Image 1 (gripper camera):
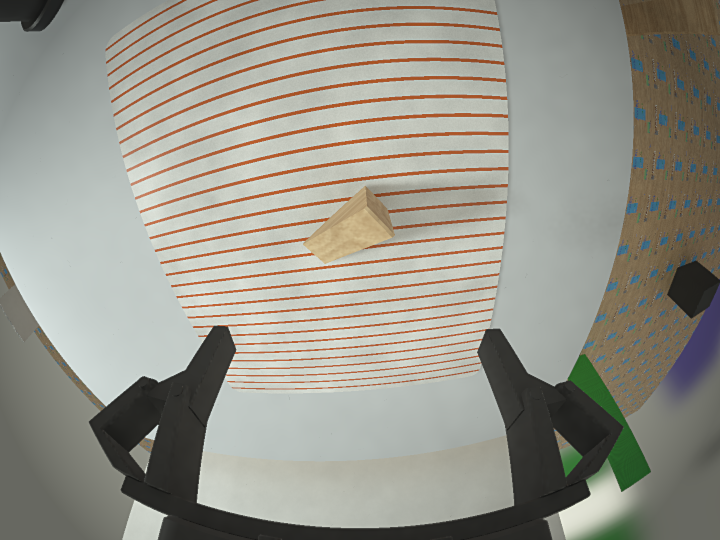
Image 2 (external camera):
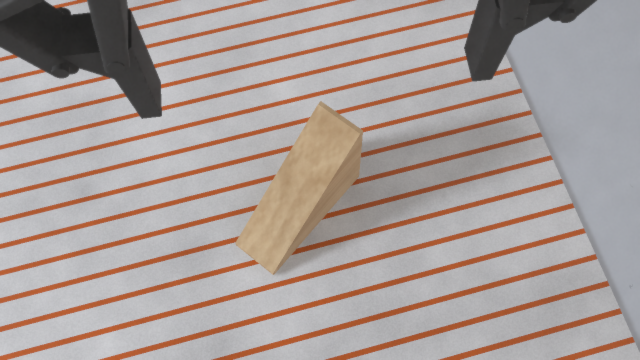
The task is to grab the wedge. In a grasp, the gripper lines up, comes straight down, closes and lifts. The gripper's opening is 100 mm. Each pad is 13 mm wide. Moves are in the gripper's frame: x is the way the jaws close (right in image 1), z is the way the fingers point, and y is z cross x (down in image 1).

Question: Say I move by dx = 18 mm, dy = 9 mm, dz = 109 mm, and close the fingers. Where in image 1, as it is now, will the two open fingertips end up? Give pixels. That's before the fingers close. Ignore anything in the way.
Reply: (313, 241) and (449, 244)

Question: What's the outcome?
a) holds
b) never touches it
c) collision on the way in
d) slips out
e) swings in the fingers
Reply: c

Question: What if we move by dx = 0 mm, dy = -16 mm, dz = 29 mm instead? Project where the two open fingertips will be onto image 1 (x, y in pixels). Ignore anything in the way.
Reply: (246, 268) and (468, 270)

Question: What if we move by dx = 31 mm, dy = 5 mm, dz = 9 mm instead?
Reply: (310, 337) and (528, 331)

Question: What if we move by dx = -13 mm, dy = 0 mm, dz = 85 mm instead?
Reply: (261, 245) and (415, 246)

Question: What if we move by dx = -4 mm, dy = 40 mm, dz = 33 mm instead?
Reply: (262, 347) and (437, 350)
